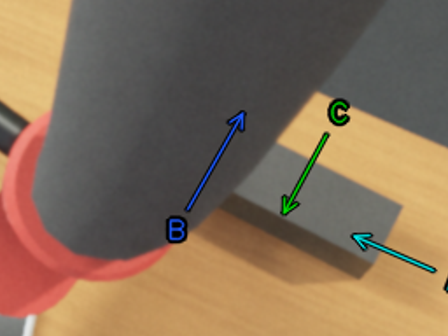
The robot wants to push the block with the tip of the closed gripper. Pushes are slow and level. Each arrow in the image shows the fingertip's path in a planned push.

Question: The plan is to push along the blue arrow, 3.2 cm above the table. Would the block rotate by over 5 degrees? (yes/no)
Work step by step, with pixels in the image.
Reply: The push goes from [187, 209] to [242, 113].
In the image, it goes mostly up.
The center of mass is at [296, 202]. Projected to the push's height, it's at [297, 197].
The push's line passes left of the center of mass.
Pushing up, left of the center of mass, turns it clockwise.
Answer: yes
